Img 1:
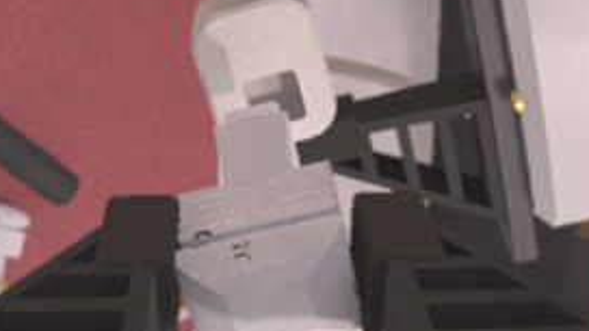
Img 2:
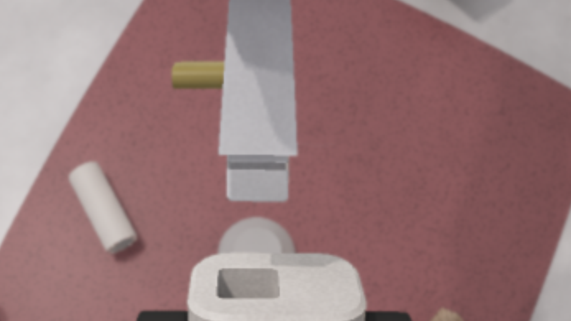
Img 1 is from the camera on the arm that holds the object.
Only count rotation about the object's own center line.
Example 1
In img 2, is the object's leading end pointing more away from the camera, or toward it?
Away
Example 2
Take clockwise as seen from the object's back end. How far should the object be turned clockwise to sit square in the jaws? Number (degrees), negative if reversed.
+14
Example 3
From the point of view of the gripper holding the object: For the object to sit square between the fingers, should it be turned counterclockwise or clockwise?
Clockwise
